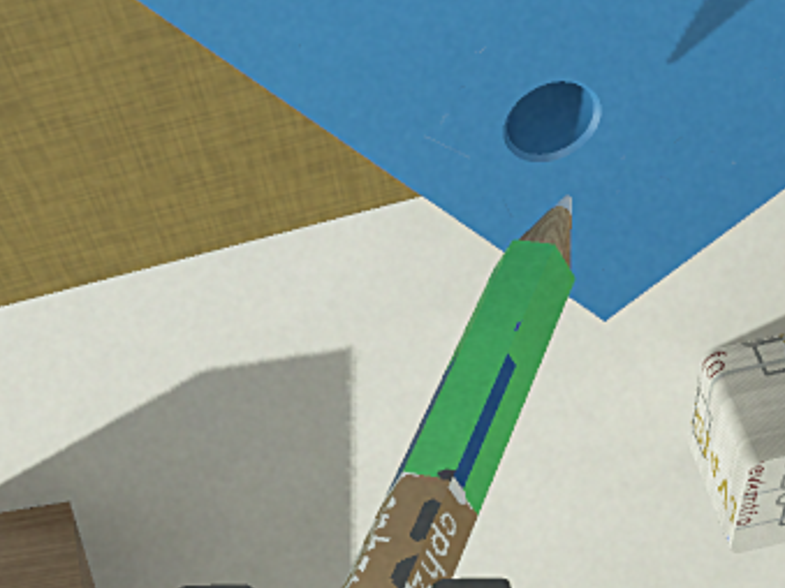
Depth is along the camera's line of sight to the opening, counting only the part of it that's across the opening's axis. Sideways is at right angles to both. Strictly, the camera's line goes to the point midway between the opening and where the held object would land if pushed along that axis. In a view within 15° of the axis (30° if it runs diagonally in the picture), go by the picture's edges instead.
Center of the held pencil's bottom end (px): (567, 198)
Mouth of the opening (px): (552, 122)
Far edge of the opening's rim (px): (563, 152)
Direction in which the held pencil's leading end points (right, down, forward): [0.30, -0.73, 0.62]
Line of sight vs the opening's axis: 45 degrees
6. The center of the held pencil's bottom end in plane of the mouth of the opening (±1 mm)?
No
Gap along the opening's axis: 0.0100 m
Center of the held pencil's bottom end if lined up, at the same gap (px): (574, 179)
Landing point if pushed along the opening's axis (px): (545, 142)
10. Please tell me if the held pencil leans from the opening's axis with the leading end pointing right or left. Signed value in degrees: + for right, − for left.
+24
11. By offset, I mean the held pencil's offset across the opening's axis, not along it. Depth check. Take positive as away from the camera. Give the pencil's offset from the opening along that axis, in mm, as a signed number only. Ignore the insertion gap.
+2.6
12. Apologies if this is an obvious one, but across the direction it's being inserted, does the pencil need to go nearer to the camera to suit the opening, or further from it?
nearer
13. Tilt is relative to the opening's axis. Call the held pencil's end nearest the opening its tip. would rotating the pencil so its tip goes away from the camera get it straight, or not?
no
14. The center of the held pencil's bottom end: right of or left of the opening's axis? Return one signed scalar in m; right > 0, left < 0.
-0.0016
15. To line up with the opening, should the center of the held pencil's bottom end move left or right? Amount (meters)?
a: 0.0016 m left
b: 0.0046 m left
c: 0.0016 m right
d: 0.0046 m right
c
